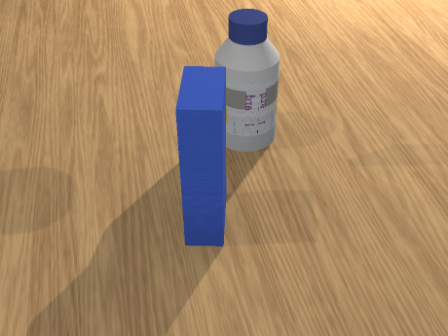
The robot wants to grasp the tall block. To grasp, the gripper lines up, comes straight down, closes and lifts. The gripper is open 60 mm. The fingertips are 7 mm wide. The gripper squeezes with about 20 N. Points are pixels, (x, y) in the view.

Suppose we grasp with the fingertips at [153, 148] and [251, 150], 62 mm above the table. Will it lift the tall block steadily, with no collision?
Yes.
